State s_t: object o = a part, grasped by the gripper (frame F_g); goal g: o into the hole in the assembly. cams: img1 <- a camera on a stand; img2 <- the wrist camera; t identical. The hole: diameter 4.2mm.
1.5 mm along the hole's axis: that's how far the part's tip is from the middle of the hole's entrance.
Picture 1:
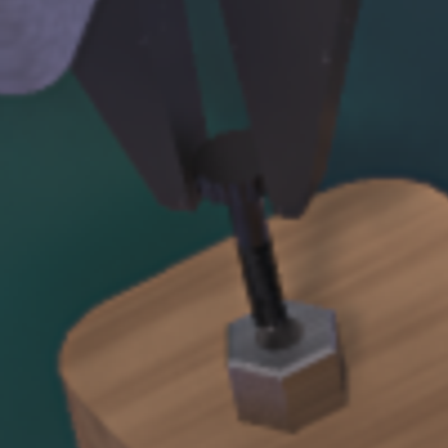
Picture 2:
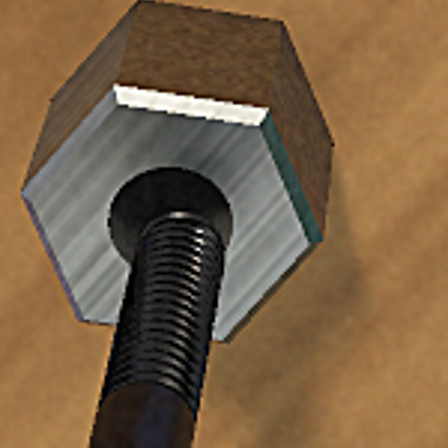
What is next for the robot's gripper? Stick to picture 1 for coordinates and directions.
It's lined up and straight, so push it straight in.
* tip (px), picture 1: [270, 319]
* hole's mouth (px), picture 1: [279, 334]
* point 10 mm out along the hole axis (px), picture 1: [259, 239]
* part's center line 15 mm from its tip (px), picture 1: [239, 176]
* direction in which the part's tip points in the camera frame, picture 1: [0.13, 0.81, 0.57]
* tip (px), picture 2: [181, 250]
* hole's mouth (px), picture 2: [170, 223]
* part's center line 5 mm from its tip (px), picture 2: [161, 345]
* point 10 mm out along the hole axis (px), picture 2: [127, 422]
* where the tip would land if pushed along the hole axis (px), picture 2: [186, 223]
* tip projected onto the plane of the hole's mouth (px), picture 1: [273, 333]
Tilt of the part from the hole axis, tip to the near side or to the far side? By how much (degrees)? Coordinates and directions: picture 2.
0°
